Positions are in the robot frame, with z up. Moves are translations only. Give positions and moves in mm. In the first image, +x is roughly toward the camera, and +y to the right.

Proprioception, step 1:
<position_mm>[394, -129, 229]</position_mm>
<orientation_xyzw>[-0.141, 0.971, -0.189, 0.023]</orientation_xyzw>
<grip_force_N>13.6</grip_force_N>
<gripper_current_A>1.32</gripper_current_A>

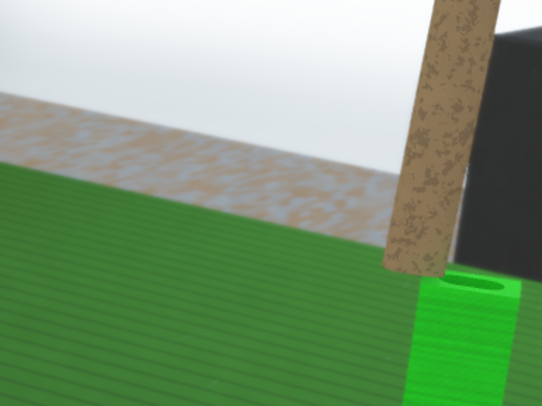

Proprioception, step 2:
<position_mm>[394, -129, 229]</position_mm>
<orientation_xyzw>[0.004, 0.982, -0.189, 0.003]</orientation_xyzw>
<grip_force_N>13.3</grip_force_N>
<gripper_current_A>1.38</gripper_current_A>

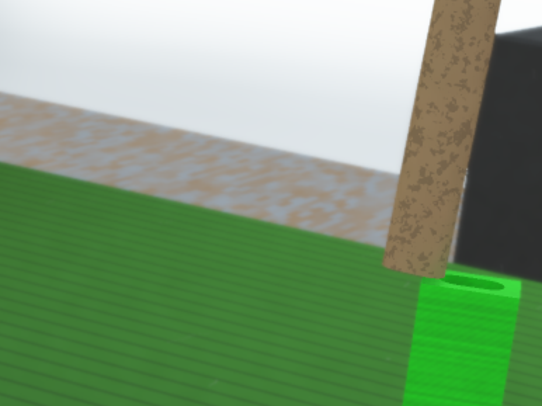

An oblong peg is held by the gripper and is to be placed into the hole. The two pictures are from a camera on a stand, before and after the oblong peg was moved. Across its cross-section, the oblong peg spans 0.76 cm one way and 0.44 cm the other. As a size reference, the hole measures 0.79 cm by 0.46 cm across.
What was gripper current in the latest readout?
1.38 A
